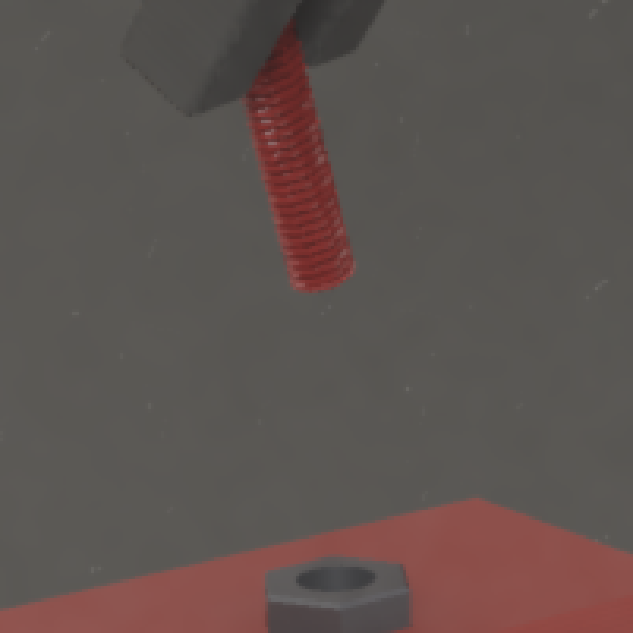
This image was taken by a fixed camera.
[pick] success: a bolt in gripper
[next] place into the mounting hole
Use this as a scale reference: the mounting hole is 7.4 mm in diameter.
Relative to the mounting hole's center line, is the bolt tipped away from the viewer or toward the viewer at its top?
Toward

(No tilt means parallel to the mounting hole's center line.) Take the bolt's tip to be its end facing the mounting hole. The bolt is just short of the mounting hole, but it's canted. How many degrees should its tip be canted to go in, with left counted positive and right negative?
+11°

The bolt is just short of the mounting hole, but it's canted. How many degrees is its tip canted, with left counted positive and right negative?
-11°
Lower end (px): (322, 276)
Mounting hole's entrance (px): (336, 578)
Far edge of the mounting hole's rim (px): (335, 566)
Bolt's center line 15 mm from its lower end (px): (281, 112)
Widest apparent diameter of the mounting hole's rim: 80 px
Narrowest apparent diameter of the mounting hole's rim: 25 px
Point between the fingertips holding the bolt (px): (240, 50)
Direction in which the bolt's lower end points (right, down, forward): [0.25, 0.73, 0.63]
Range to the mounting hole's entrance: 23.6 cm
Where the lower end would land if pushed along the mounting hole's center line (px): (335, 579)
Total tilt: 18°
